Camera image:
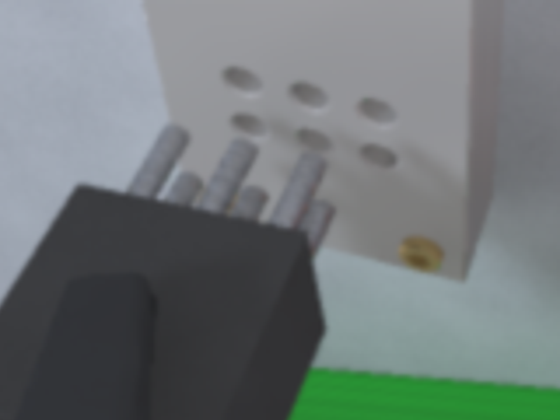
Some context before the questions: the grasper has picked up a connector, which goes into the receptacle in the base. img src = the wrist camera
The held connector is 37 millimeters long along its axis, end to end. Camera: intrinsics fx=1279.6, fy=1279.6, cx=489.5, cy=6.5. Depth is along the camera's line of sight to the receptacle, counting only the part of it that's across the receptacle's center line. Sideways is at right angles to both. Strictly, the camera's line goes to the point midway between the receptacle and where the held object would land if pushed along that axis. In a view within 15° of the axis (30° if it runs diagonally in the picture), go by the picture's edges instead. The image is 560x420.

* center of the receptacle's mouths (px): [311, 121]
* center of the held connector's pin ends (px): [250, 171]
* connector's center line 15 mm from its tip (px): [192, 281]
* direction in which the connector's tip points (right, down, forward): [0.26, -0.67, 0.70]
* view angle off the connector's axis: 57°

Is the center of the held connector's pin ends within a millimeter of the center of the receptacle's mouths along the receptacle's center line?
no
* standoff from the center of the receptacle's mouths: 0.0086 m
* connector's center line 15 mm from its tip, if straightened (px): [193, 283]
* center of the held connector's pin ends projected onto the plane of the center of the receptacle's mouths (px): [279, 113]

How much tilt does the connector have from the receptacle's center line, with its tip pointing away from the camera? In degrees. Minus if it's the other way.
+1

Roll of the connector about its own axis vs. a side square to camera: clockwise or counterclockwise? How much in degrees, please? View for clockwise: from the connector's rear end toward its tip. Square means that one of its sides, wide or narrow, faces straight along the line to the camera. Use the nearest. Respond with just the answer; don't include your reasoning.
25° counterclockwise

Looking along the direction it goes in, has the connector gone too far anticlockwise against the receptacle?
Yes
